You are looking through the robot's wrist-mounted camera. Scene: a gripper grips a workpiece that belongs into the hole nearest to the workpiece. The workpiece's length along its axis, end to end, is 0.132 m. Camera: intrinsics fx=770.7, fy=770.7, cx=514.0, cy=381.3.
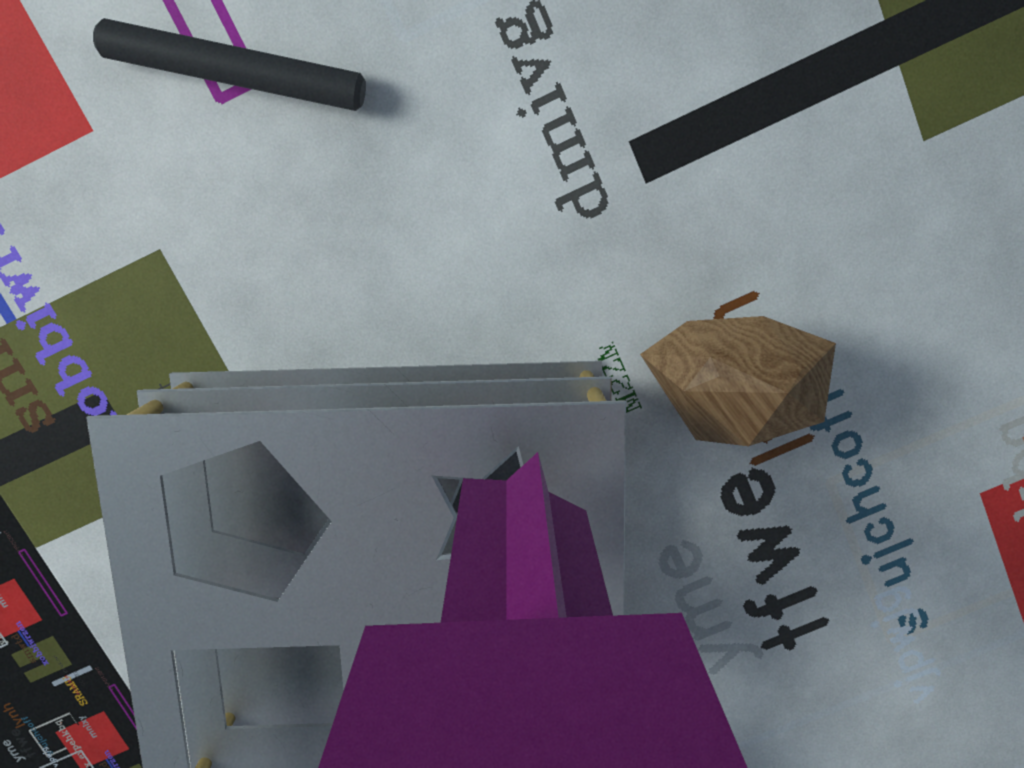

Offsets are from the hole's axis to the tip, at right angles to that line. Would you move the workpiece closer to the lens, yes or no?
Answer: No
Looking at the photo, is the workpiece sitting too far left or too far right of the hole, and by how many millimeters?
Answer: Too far right, 6.4 mm
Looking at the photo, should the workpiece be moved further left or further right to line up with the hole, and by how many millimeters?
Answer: Further left, 6.4 mm
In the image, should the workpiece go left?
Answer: Yes
